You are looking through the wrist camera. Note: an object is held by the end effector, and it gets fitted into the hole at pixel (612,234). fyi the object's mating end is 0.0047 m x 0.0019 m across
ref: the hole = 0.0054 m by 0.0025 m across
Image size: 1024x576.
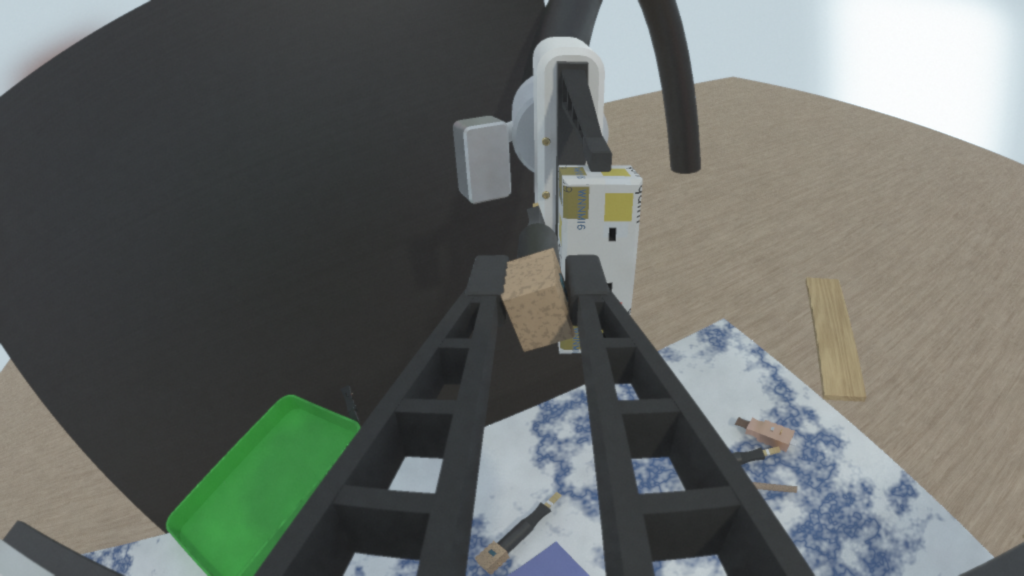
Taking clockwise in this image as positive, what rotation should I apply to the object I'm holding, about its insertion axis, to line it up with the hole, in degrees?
+18°
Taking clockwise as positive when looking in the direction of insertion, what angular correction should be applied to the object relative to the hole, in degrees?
18°
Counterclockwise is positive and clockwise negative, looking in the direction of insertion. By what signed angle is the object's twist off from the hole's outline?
+18°
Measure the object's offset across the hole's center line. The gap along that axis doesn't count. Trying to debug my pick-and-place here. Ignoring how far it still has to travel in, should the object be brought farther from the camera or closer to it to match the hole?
Farther
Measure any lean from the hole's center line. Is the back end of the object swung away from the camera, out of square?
No
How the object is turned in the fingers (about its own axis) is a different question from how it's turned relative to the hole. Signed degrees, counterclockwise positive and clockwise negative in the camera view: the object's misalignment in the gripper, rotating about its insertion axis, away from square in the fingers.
18°
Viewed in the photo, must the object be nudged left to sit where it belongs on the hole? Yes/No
No
